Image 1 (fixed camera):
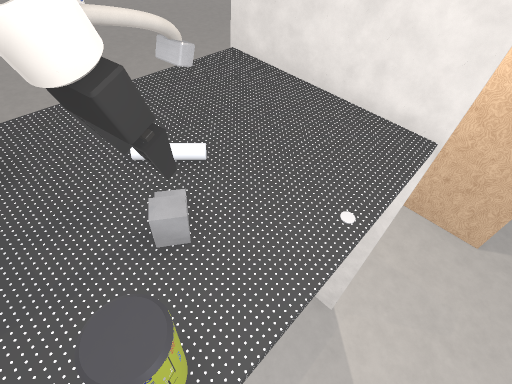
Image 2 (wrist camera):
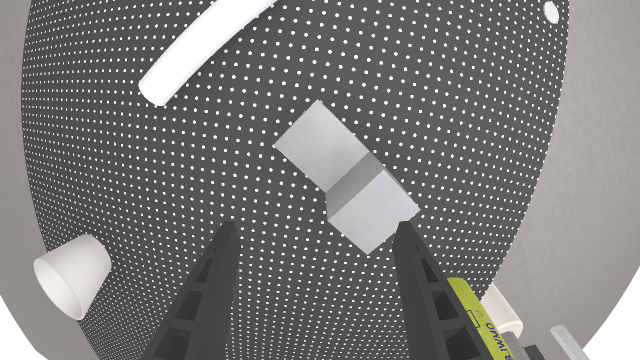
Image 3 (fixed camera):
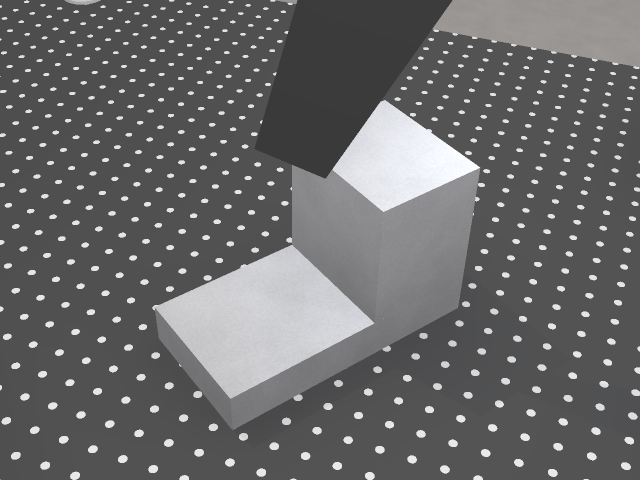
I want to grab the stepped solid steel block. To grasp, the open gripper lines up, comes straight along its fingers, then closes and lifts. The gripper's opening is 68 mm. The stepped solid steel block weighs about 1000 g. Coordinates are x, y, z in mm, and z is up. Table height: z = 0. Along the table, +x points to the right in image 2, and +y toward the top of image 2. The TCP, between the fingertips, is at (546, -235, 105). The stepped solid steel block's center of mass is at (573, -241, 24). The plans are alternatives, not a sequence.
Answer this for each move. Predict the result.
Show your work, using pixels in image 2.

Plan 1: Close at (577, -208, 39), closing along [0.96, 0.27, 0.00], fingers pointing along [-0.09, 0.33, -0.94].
Open fingertips: (314, 156) and (417, 129)
Their height above the table: 39 mm
Way in: clear.
The fingers overlap it by 24 mm from their tips.
They meet a corner or a slope.
That's too steep for friction to hold.
Answer: It slips out of the fingers as they lift.

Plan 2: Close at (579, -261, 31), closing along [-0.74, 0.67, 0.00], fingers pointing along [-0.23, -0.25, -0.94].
Open fingertips: (329, 182) and (393, 238)
Their height above the table: 31 mm
Way in: clear.
The fingers overlap it by 32 mm from their tips.
Width at the pads: 36 mm
Once gripped, the pads press on it head-on.
Weight: about 1000 g
Center of mass: (355, 183)
The pads can hold that.
Answer: It's held firmly, and lifts cleanly.

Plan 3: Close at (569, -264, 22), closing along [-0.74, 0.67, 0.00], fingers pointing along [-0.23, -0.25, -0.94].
Open fingertips: (313, 181) and (377, 236)
Their height above the table: 22 mm
Way in: clear.
The fingers overlap it by 42 mm from their tips.
Width at the pads: 37 mm
Once gripped, the pads press on it head-on.
Weight: about 1000 g
Center of mass: (355, 183)
The pads can hold that.
Answer: It's held firmly, and lifts cleanly.

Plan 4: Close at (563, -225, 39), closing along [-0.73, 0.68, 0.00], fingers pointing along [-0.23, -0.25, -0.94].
Open fingertips: (303, 131) and (378, 200)
Their height above the table: 39 mm
Way in: a finger hits the stepped solid steel block at (408, 199).
Answer: A finger hits the stepped solid steel block on the way in.

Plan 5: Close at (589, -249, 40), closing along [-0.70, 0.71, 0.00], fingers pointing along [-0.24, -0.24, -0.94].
Open fingertips: (346, 167) and (409, 231)
Their height above the table: 40 mm
Way in: clear.
The fingers overlap it by 23 mm from their tips.
Width at the pads: 37 mm
Once gripped, the pads press on it head-on.
Weight: about 1000 g
Center of mass: (355, 183)
The pads can hold that.
Answer: It's held firmly, and lifts cleanly.
